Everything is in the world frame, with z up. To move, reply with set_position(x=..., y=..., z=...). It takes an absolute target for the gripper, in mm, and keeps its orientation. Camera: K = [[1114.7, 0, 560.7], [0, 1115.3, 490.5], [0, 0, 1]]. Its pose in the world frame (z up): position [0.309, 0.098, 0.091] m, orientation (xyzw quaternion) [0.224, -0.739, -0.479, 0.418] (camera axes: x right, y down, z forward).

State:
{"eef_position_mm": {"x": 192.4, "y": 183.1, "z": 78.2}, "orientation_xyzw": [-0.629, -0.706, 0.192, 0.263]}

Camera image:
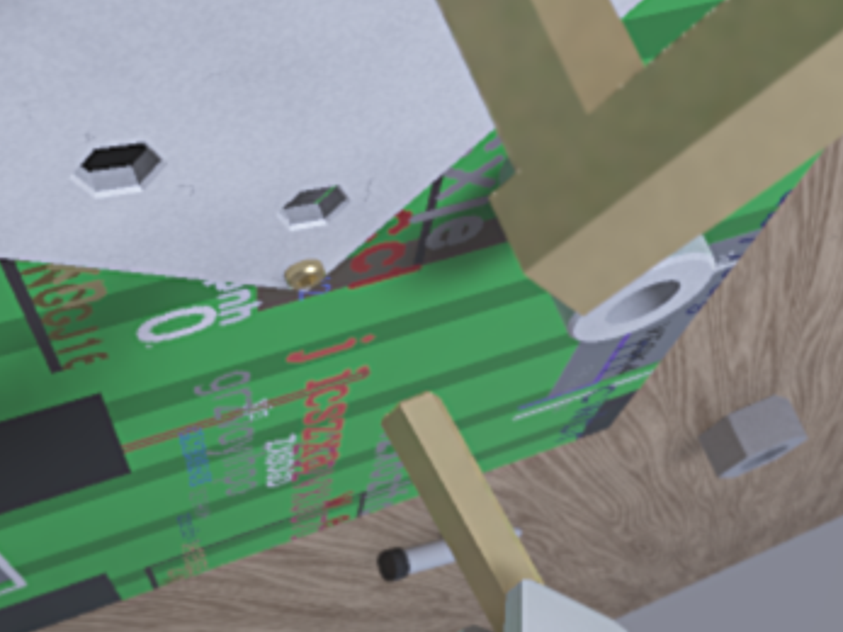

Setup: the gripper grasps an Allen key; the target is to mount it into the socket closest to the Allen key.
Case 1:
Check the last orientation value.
[-0.629, -0.706, 0.192, 0.263]
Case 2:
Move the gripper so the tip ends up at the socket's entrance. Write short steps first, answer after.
Now at {"x": 192.4, "y": 183.1, "z": 78.2}
Move by {"x": 2.0, "y": 0.0, "z": -30.7}
x: 192.4 + 2.0 = 194.4
y: 183.1 + 0.0 = 183.1
z: 78.2 - 30.7 = 47.5
Answer: set_position(x=194.4, y=183.1, z=47.5)
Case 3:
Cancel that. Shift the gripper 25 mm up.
set_position(x=192.4, y=183.1, z=103.2)
